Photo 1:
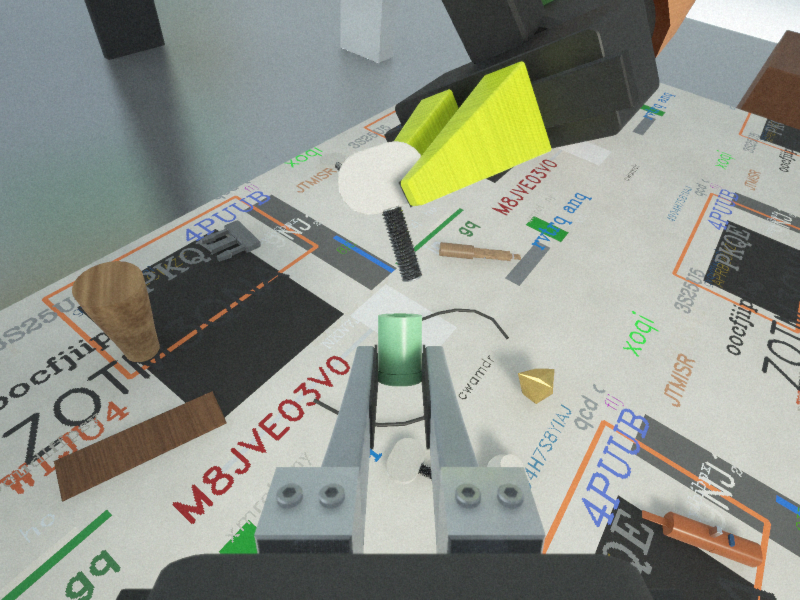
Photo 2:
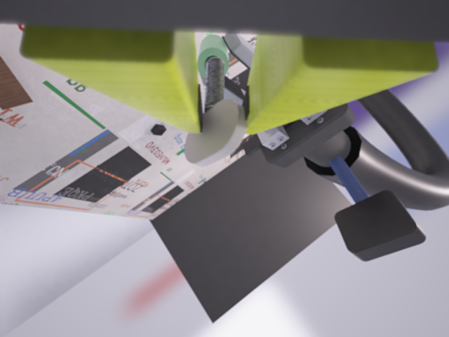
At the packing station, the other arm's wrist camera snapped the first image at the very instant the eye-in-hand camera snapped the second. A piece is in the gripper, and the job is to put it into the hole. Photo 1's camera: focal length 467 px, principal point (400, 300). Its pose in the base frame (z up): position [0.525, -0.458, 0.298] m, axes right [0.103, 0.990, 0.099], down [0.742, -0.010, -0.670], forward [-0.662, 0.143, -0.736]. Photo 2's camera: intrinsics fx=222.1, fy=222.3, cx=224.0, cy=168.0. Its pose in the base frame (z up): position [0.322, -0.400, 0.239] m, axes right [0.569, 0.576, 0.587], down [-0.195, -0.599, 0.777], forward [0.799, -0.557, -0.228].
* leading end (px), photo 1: (412, 278)
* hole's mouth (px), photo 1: (399, 315)
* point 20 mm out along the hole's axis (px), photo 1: (399, 259)
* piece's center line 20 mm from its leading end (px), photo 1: (396, 225)
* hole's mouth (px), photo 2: (213, 64)
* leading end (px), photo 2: (215, 64)
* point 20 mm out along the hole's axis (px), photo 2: (212, 81)
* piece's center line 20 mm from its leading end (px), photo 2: (214, 99)
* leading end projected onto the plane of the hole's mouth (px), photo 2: (215, 54)
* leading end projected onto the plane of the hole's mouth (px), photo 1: (412, 314)
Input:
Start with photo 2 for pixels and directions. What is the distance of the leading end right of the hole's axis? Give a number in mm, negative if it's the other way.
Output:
1.1
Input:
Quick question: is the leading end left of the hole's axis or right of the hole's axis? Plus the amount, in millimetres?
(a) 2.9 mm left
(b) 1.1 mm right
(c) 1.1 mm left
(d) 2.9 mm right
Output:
b
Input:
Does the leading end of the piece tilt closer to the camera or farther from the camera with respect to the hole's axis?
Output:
closer
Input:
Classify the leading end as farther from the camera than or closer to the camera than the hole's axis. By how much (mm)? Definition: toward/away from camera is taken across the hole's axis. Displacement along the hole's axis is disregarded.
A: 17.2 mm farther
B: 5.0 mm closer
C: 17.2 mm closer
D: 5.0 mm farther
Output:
B
